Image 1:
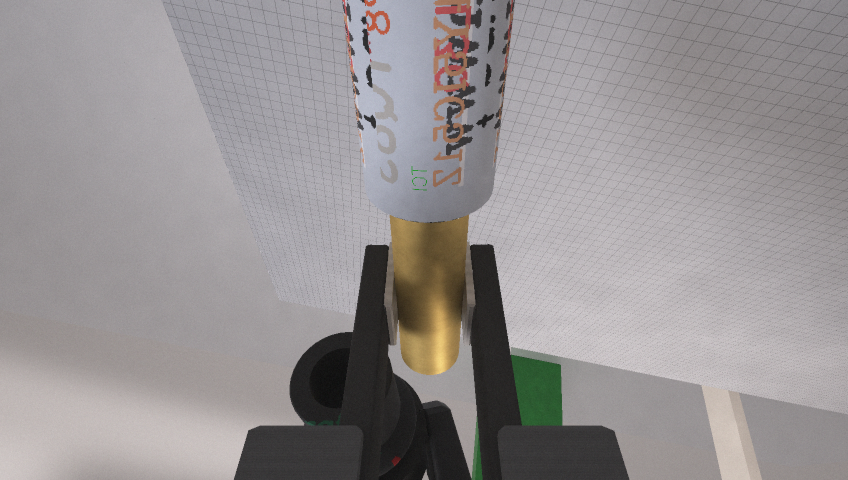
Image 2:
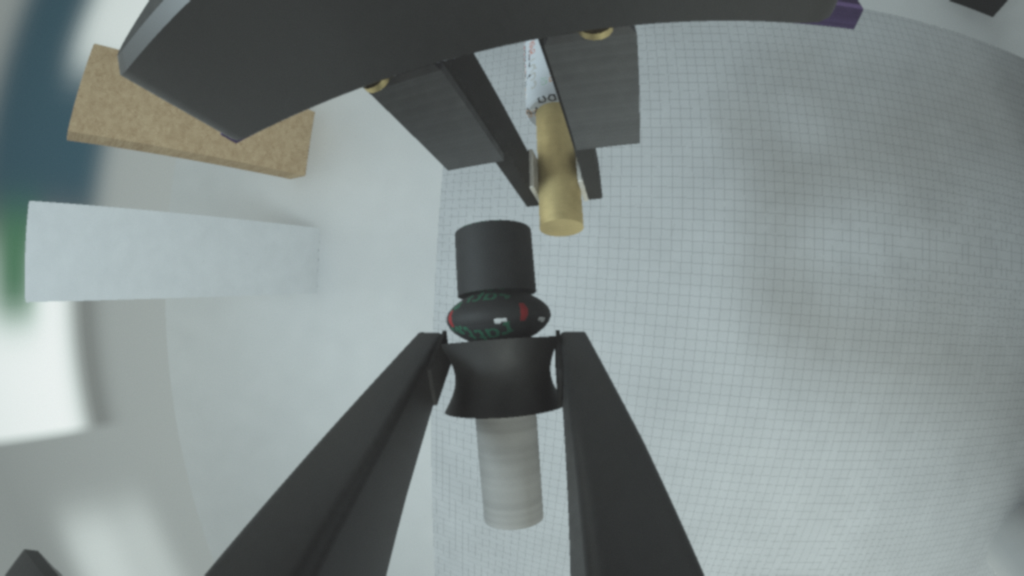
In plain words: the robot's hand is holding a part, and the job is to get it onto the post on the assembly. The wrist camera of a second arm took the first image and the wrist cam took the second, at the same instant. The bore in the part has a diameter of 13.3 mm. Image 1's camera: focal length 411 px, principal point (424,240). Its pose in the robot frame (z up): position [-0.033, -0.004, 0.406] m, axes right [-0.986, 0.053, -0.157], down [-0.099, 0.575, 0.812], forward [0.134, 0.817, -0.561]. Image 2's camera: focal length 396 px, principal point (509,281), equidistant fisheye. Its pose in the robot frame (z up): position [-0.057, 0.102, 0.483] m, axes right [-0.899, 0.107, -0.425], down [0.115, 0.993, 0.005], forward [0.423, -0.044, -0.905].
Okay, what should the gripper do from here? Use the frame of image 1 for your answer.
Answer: Tilt the part's rear end 3.8° left and 5.8° toward the camera, pivoting on its leading end. Shift the part 20 mm right and 2 mm away from the camera. Then slide it straight on.
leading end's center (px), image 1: (340,376)
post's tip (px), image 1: (429,348)
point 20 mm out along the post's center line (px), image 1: (430,395)
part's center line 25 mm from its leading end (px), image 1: (361,419)
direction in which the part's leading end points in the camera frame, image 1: [-0.06, -0.68, -0.73]
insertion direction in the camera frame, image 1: [-0.01, -0.76, -0.65]
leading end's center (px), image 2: (492,232)
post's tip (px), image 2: (561,228)
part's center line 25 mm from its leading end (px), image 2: (498,320)
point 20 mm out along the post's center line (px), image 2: (564,296)
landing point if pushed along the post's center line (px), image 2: (492,227)
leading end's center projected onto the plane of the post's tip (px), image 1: (339,372)
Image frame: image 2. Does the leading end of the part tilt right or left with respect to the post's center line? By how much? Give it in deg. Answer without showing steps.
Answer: 4.1° left
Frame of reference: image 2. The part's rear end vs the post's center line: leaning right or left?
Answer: right
